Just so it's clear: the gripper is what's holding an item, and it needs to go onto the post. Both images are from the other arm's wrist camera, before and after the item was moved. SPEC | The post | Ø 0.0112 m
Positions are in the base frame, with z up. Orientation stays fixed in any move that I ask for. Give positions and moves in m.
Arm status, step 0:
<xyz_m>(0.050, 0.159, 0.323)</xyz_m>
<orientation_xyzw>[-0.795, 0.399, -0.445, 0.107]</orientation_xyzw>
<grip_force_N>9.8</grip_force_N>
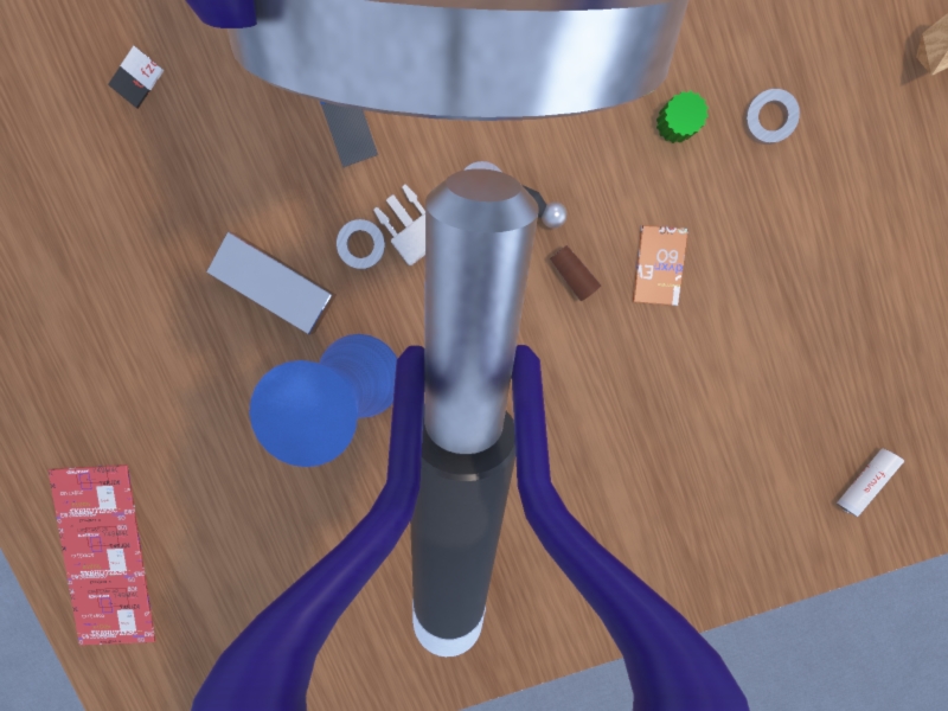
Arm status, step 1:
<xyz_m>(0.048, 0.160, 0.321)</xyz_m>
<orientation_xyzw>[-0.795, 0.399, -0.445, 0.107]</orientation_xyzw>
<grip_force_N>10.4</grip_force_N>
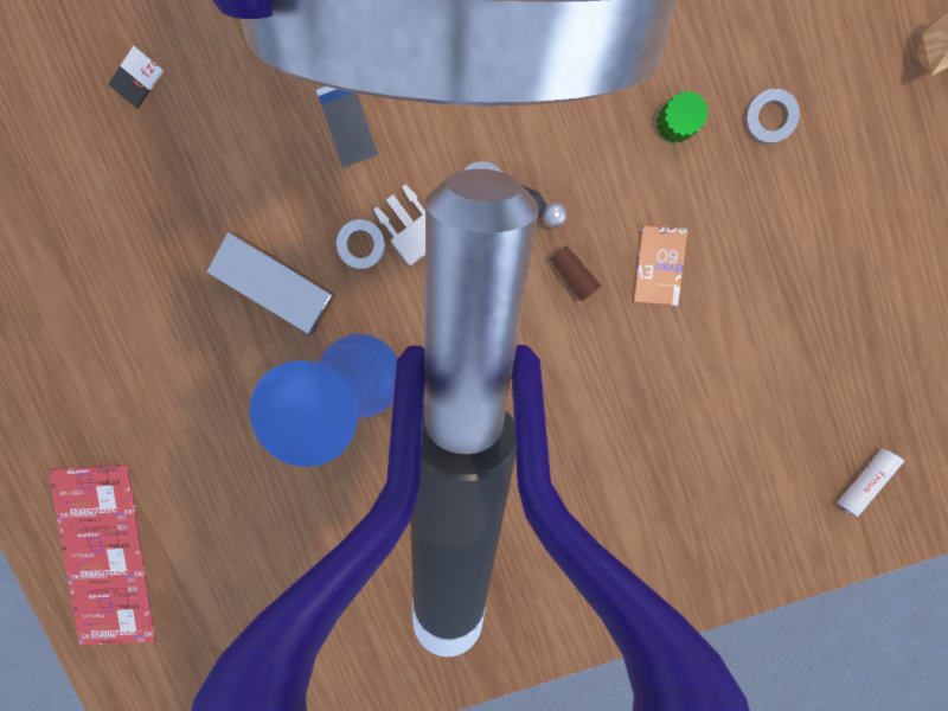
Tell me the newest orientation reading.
[-0.795, 0.399, -0.445, 0.107]
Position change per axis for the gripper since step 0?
(-0.002, 0.001, -0.002)
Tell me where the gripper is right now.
(0.048, 0.160, 0.321)
